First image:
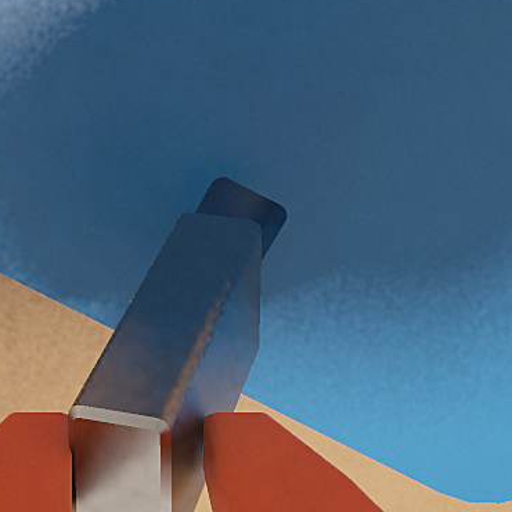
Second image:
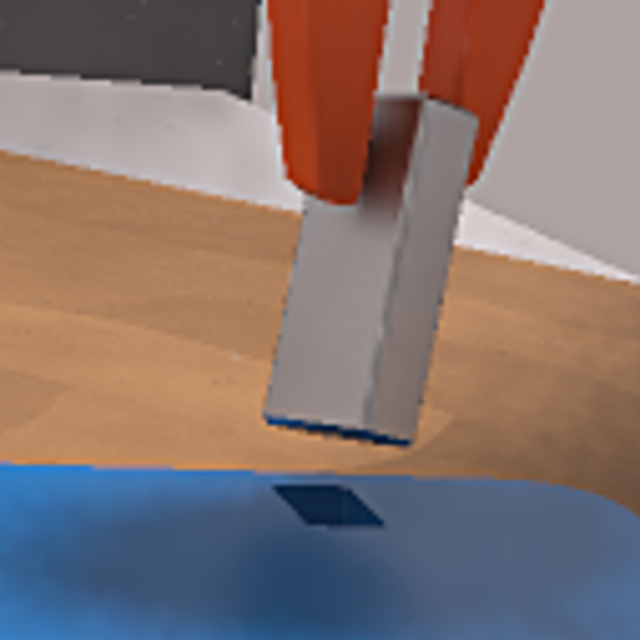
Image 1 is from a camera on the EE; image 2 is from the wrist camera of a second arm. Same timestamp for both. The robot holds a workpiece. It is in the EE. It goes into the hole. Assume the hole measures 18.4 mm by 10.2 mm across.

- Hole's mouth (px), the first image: (218, 254)
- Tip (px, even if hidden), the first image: (220, 281)
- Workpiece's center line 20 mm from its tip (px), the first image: (176, 373)
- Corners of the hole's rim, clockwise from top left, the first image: (217, 172), (291, 210), (218, 333), (146, 296)
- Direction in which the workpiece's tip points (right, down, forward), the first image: [0.32, -0.39, 0.87]
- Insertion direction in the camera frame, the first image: [0.06, -0.28, 0.96]
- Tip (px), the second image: (336, 435)
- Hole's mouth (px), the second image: (328, 505)
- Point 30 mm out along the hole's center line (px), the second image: (354, 262)
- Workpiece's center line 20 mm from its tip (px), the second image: (368, 274)
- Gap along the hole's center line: 8.7 mm
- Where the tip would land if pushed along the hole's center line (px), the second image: (328, 505)
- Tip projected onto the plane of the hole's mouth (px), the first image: (218, 254)
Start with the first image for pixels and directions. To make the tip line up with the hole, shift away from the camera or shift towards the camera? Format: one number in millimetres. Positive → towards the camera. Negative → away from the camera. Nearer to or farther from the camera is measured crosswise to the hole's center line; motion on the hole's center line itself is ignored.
0.0
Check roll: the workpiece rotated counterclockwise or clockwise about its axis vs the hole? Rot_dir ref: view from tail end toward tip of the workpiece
Counterclockwise
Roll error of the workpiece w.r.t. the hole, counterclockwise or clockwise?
Counterclockwise
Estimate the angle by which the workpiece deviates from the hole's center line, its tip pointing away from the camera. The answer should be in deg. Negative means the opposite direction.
-6
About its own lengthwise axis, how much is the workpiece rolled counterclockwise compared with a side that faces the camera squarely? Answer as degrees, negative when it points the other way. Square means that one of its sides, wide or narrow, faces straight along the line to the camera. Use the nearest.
21
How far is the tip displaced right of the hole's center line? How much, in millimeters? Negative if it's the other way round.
0.0
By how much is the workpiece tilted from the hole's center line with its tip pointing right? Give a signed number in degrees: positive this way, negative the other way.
16
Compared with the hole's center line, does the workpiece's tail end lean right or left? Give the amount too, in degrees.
16 degrees left
